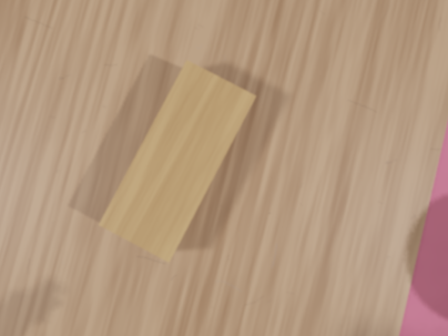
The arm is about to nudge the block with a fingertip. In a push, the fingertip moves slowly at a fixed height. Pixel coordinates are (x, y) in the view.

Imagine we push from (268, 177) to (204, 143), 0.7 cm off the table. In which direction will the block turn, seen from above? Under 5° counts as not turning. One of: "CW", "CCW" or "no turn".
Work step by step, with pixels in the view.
In the view, it goes mostly left.
The center of mass is at (179, 159).
The push's line passes above the center of mass.
Pushing left, above the center of mass, turns it counterclockwise.
Answer: CCW
